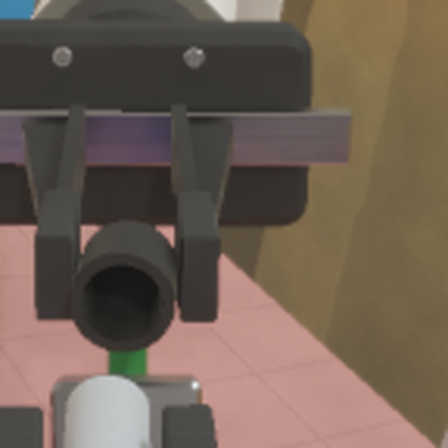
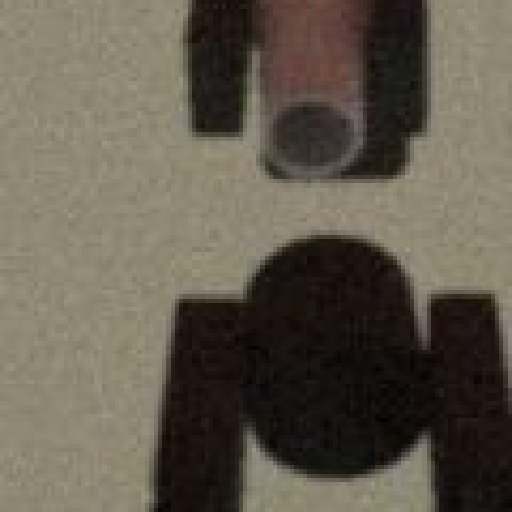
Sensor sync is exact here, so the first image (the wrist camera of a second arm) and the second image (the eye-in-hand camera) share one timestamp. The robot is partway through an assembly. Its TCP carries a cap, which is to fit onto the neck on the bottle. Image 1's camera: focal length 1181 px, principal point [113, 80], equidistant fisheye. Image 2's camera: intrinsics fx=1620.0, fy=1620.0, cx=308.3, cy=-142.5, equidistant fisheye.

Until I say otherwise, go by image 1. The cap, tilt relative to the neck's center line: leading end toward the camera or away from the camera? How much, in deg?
toward, 9 deg

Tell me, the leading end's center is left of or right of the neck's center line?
right

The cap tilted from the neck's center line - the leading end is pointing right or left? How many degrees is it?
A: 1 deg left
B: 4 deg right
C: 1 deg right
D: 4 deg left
D

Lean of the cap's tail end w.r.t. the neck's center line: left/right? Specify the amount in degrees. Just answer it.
right, 4 deg

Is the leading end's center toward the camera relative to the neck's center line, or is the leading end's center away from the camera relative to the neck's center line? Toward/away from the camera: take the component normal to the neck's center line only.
toward

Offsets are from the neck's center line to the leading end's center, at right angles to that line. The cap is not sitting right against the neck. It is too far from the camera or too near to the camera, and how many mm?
Too near to the camera, by 3.0 mm.
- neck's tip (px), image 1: [107, 409]
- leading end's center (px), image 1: [121, 303]
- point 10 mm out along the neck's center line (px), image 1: [109, 373]
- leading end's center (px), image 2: [328, 305]
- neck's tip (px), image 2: [311, 136]
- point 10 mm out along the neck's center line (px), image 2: [310, 186]
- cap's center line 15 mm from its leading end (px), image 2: [338, 386]
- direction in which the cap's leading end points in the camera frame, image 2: [-0.05, -0.29, 0.95]
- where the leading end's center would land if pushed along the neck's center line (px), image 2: [327, 155]
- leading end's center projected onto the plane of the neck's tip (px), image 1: [120, 393]

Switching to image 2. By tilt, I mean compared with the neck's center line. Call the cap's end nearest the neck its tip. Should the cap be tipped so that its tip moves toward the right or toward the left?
Its tip should move toward the right.

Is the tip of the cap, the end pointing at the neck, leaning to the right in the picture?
No
